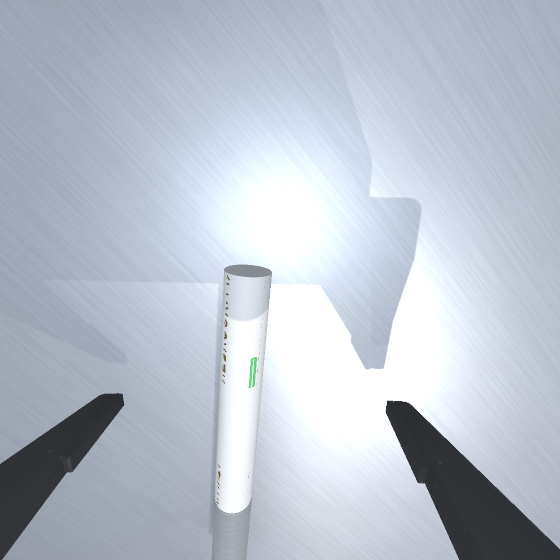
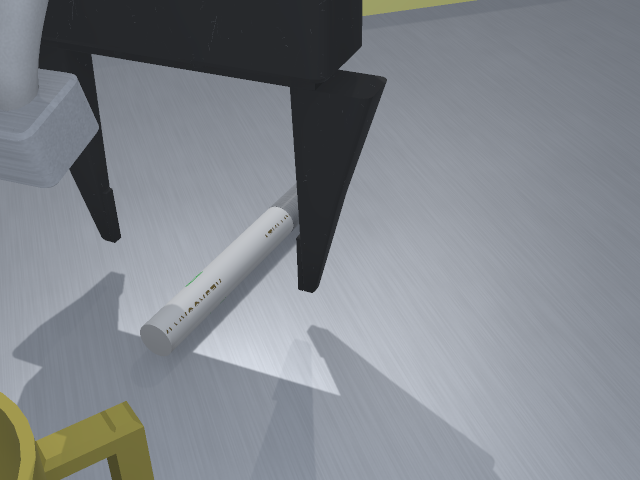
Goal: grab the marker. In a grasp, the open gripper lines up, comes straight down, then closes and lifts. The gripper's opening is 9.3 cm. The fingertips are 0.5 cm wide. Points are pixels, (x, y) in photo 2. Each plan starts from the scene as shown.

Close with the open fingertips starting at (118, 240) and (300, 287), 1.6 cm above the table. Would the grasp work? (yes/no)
no

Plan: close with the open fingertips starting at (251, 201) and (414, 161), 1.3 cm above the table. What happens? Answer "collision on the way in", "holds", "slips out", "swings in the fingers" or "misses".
slips out

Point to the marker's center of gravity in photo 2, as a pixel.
(247, 251)

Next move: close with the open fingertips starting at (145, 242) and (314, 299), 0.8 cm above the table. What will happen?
It's held firmly, and lifts cleanly.

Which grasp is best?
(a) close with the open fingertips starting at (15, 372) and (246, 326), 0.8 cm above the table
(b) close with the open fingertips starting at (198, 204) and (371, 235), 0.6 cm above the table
(b)

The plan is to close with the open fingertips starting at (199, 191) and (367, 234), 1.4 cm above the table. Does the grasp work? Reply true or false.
false

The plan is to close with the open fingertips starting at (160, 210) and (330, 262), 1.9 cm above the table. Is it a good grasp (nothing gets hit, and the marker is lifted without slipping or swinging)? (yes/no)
no
